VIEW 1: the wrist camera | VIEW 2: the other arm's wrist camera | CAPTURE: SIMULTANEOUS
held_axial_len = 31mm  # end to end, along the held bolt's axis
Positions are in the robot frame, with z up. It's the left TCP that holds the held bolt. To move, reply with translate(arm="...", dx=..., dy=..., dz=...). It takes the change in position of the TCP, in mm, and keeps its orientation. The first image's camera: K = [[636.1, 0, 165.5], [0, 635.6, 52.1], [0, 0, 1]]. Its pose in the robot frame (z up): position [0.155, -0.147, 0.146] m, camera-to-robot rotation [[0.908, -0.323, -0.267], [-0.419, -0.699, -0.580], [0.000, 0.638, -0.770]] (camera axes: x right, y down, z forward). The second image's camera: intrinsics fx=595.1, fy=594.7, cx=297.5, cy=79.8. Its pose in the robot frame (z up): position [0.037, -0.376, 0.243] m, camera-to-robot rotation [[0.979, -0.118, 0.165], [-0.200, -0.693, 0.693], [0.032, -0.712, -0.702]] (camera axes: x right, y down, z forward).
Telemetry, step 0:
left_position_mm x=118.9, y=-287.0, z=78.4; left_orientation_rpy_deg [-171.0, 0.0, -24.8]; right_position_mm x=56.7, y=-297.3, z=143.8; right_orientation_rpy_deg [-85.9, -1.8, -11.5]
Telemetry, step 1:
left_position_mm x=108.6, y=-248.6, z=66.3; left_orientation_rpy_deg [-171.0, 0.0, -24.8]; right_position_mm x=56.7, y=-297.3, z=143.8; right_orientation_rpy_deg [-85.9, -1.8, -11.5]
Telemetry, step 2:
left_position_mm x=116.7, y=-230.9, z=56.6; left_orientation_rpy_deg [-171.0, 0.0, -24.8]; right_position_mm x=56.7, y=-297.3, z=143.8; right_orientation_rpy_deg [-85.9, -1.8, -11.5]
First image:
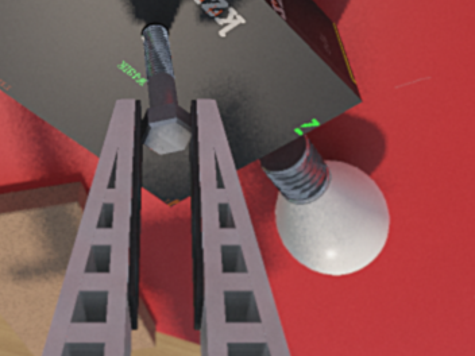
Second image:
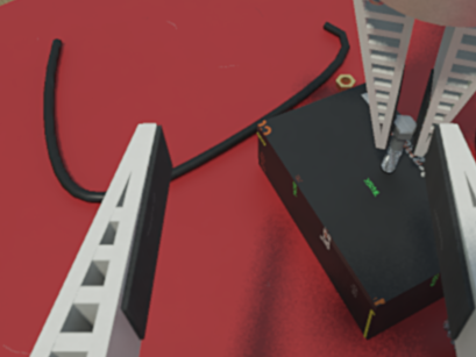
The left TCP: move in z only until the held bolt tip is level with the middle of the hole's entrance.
translate(arm="left", dx=0.0, dy=0.0, dz=-0.4)

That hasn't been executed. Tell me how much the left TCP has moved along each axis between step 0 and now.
x=-2.2, y=56.1, z=-21.8

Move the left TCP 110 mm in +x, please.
translate(arm="left", dx=110.0, dy=0.0, dz=0.0)
